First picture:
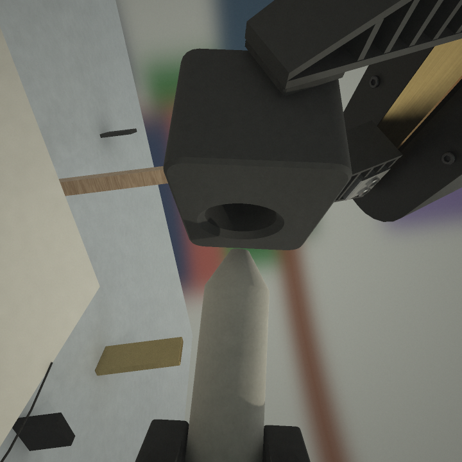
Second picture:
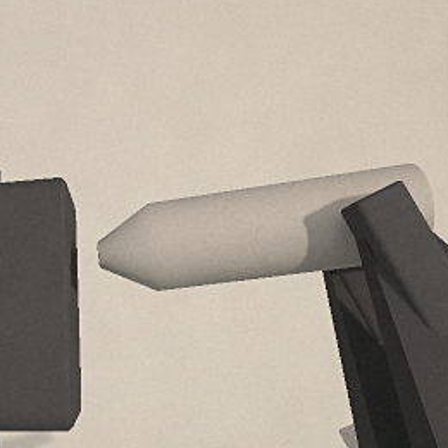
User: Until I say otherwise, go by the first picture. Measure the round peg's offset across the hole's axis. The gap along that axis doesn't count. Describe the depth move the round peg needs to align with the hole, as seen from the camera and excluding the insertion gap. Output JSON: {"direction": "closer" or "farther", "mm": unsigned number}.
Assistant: {"direction": "closer", "mm": 7.4}
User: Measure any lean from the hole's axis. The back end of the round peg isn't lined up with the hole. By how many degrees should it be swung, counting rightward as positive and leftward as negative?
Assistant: +2°
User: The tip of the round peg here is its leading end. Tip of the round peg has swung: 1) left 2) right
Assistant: 2
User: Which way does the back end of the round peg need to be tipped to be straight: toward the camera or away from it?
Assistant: The back end needs to be tipped toward the camera.
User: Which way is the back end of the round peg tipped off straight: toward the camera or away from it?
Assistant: The back end is tipped away from the camera.
